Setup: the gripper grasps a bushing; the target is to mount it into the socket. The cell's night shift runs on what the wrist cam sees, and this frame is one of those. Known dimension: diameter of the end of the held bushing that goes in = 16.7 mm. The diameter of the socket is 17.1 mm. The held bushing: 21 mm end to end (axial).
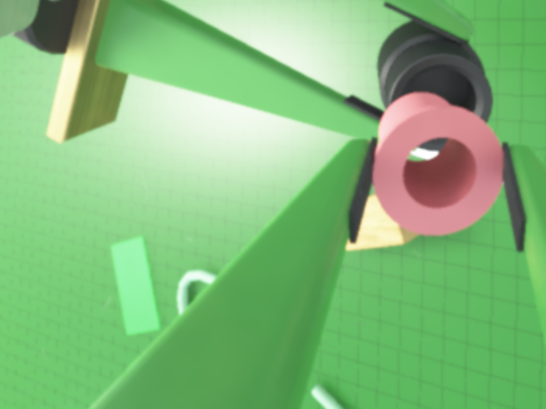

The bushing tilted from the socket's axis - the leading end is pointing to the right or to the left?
Left
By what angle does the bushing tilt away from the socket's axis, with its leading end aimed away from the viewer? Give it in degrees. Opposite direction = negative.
+4
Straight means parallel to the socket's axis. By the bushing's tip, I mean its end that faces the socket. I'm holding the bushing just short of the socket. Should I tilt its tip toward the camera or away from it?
Toward the camera.
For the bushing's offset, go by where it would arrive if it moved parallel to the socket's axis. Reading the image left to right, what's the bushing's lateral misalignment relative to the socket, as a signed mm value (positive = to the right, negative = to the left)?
-6 mm
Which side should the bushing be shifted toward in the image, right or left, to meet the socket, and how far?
Right, 6 mm
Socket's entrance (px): (441, 105)
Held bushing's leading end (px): (419, 131)
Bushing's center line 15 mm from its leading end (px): (433, 159)
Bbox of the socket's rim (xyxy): [404, 70, 477, 138]
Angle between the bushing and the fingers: 14°
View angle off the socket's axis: 24°
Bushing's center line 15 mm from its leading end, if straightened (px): (429, 167)
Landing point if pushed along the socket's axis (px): (413, 108)
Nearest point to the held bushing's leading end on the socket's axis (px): (451, 128)
